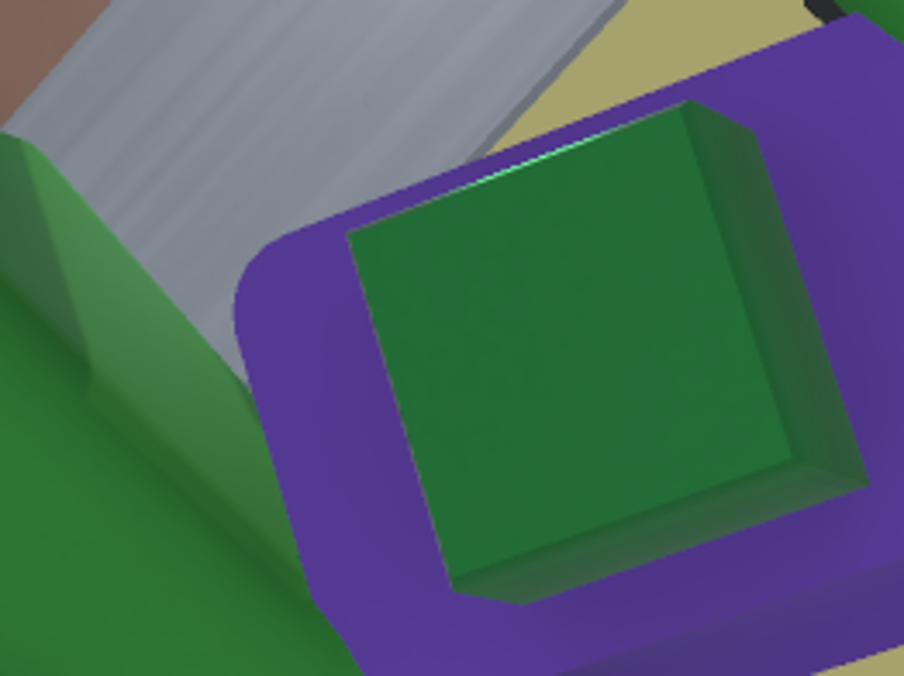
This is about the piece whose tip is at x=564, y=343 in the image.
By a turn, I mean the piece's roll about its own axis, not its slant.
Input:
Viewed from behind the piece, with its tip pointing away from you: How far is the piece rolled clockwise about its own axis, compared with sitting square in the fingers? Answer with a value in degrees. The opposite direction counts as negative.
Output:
-27
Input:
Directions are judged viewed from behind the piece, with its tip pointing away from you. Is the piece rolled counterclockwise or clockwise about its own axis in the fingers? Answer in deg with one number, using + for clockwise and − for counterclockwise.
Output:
-27
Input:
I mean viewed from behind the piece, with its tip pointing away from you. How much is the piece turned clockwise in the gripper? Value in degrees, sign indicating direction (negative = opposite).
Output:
-27
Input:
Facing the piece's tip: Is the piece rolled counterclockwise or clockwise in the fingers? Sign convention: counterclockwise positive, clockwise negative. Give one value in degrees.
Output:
-27
